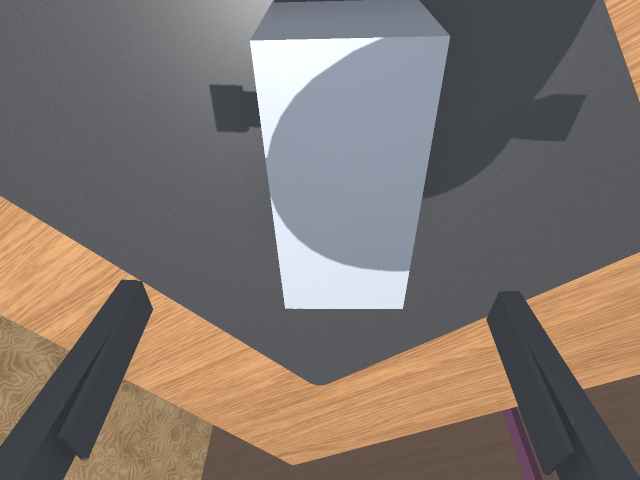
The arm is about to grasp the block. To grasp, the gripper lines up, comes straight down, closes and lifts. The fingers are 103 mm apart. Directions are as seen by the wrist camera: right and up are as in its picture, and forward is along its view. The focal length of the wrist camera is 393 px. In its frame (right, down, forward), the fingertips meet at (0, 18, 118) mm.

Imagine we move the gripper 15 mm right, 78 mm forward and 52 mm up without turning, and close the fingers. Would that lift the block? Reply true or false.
true

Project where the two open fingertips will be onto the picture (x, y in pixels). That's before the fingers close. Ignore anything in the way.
(246, 168) and (453, 174)

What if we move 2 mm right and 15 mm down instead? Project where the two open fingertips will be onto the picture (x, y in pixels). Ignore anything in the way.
(156, 346) and (499, 356)
